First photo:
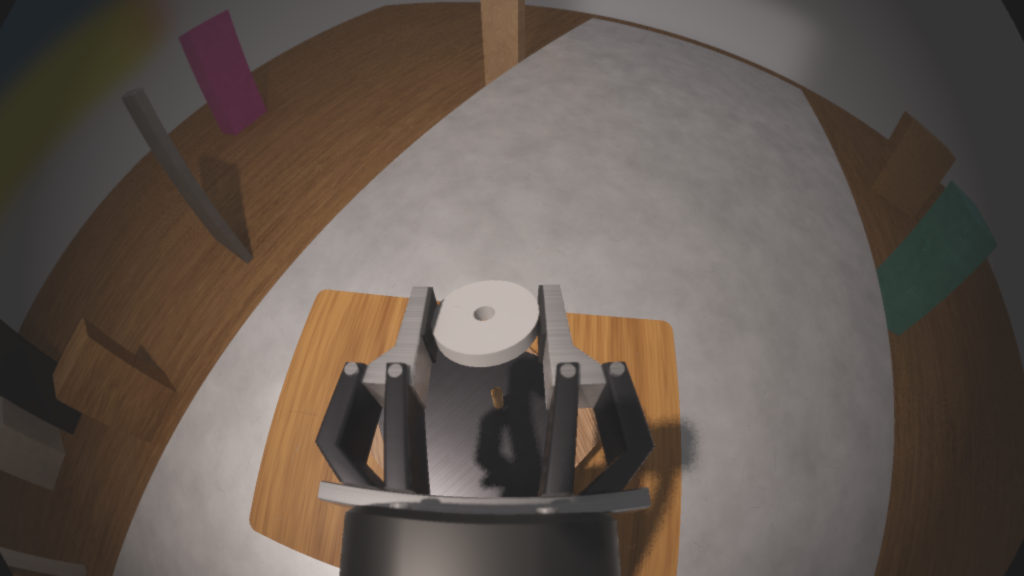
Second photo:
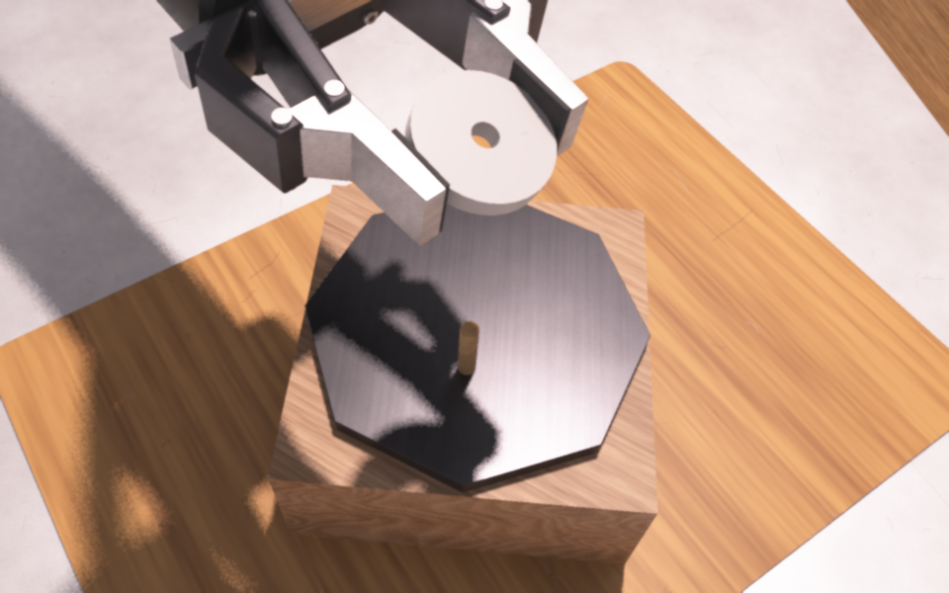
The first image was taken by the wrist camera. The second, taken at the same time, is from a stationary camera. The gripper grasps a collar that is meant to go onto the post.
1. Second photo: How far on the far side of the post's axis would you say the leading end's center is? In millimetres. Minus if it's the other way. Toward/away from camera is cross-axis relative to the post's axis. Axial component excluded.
1
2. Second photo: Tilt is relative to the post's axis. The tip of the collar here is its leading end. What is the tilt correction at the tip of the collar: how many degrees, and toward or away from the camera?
9° toward the camera
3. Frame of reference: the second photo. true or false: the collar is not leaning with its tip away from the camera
false
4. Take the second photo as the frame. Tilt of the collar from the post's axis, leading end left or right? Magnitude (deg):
Left, 17 deg
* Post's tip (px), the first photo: [496, 391]
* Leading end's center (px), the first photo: [487, 326]
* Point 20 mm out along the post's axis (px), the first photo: [494, 380]
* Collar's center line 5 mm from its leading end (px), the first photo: [484, 316]
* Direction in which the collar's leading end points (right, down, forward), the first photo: [0.11, 0.78, 0.62]
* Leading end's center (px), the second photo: [477, 148]
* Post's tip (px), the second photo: [469, 327]
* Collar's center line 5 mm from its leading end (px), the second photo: [483, 138]
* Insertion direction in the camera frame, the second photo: [-0.03, 0.55, 0.83]
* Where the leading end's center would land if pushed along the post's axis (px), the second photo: [465, 325]
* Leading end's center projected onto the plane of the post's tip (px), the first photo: [497, 394]
